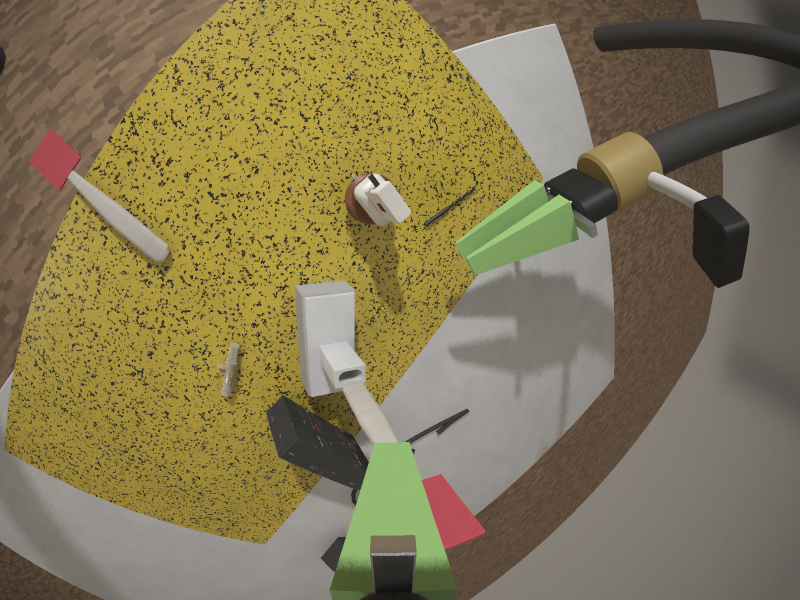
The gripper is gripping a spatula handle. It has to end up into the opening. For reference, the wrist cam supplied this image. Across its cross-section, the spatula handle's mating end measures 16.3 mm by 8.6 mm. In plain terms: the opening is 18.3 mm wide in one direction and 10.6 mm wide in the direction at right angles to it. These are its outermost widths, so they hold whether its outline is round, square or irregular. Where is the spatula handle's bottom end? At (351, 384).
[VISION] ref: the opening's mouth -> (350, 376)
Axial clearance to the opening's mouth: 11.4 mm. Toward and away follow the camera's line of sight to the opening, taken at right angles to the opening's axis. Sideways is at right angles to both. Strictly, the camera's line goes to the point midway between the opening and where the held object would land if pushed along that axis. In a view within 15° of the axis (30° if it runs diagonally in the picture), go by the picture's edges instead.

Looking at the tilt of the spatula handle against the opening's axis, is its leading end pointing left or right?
right
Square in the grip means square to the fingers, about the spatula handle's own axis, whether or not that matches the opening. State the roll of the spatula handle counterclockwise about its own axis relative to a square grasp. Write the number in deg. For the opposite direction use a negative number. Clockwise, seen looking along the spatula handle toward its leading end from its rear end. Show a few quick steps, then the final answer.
Across its leading end, its midline runs from (345, 385) to (358, 383)
Square in the fingers, that would run from (345, 385) to (358, 383)
So it's rolled about 0°
Answer: 0
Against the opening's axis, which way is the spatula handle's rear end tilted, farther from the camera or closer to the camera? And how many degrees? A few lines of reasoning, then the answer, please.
If it were straight, the spatula handle would be seen about 39° from end-on
It's seen about 31° from end-on
Its rear end leans 39 - 31 = 8° closer to the camera, so its leading end points farther from the camera
Answer: closer, 8 degrees
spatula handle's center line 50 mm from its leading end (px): (374, 422)
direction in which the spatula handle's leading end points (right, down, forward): [-0.36, -0.26, 0.90]
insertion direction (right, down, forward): [-0.45, -0.34, 0.83]
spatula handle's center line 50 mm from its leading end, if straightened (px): (381, 427)
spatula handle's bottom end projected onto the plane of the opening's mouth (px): (346, 376)
